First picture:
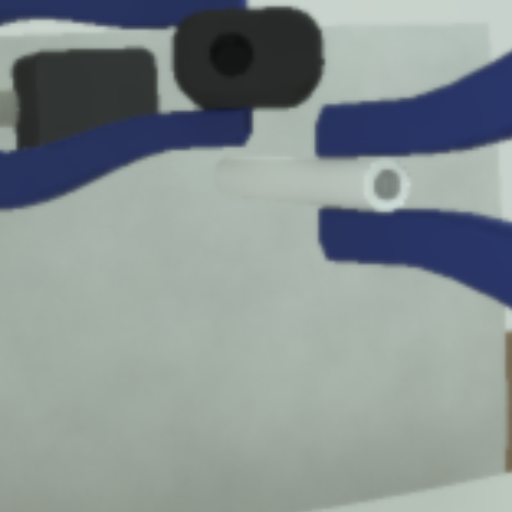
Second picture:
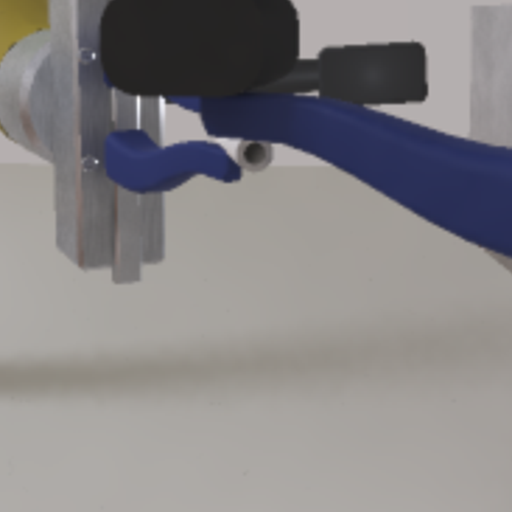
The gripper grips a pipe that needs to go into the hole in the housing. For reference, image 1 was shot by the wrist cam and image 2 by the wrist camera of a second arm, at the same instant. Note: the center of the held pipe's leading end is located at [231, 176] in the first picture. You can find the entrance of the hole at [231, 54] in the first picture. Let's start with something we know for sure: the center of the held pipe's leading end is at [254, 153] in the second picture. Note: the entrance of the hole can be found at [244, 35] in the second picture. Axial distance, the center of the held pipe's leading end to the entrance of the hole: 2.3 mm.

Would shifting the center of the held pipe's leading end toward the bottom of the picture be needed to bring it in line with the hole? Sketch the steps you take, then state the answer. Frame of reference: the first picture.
Tip at [231, 176], hole at [231, 54]
Gap along the axis ≈ 2.3 mm
Pushed straight in, it lands at [231, 176]
Its miss has a component of 122.3 px toward the bottom of the picture
Scale that way ≈ 5.53 px/mm
Offset = 122.3 / 5.53 = 22.1 mm
So: no

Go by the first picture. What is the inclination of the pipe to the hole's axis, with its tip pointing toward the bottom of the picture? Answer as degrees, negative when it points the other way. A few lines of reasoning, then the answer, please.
Tip at [231, 176]
50 mm back along its center line: [373, 184]
If it were straight, that would be at [221, 178]
The difference has a component of 6.4 px toward the bottom of the picture
At about 7.52 px/mm, that's 6.4 / 7.52 = 0.9 mm
Its rear end leans asin(0.9 / 50) = 1° that way, so its tip points toward the top of the picture
So: -1

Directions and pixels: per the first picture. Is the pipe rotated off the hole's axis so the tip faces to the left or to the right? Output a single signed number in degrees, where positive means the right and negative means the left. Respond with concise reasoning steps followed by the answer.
Tip at [231, 176]
50 mm back along its center line: [373, 184]
If it were straight, that would be at [221, 178]
The difference has a component of 153.1 px to the right
At about 7.51 px/mm, that's 153.1 / 7.51 = 20.4 mm
Its rear end leans asin(20.4 / 50) = 24° that way, so its tip points to the left
So: -24
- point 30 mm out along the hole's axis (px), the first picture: [225, 33]
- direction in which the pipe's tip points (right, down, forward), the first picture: [-0.26, -0.01, 0.97]
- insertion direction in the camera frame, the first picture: [0.16, 0.00, 0.99]
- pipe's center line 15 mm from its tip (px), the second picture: [244, 145]
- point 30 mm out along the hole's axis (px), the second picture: [283, 31]
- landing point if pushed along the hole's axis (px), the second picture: [251, 155]
